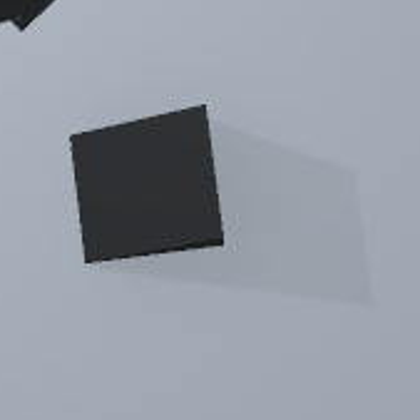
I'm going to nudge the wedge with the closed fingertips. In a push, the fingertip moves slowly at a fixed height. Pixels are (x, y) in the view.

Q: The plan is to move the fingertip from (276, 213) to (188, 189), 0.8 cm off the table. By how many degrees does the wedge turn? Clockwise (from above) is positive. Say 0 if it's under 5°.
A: 0
